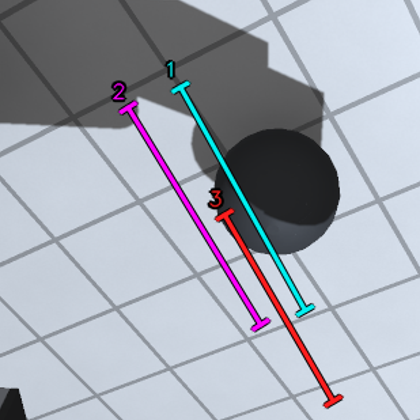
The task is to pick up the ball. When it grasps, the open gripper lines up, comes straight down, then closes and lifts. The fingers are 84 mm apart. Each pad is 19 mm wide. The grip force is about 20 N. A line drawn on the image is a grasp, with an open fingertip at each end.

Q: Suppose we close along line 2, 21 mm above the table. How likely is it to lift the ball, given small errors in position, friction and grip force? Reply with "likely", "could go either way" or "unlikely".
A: unlikely
